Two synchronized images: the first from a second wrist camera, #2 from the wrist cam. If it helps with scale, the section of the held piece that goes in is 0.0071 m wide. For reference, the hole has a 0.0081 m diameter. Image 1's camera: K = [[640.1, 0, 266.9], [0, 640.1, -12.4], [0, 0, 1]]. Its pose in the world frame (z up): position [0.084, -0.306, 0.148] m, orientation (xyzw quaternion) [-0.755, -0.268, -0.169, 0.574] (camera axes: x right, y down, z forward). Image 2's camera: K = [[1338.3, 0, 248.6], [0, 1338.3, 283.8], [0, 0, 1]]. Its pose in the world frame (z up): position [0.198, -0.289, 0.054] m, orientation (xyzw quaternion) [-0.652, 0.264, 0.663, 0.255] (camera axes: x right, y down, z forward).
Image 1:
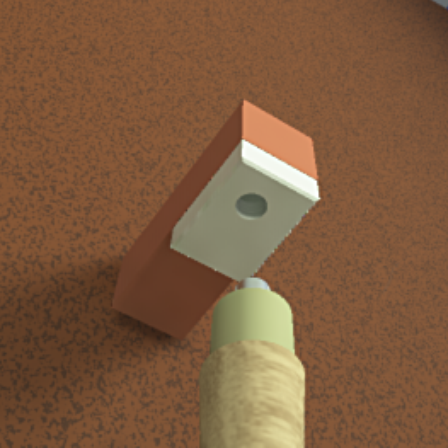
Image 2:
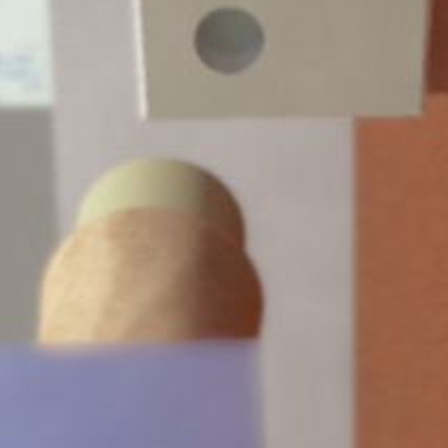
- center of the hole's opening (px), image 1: (251, 206)
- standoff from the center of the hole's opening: 32.8 mm
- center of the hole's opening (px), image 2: (229, 41)
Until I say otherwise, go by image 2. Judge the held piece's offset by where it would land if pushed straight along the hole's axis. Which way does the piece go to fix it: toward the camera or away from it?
Toward the camera, 4.1 mm.
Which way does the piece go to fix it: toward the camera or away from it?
Toward the camera, 4.1 mm.
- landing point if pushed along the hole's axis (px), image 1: (252, 184)
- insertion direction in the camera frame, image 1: [-0.02, -0.36, 0.93]
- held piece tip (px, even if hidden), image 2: (165, 199)
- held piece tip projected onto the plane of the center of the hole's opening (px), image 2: (181, 70)
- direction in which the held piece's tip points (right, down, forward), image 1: [-0.02, -0.36, 0.93]
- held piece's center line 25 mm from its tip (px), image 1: (251, 412)
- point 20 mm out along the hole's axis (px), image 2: (226, 110)
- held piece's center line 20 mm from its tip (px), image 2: (153, 311)
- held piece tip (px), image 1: (252, 290)
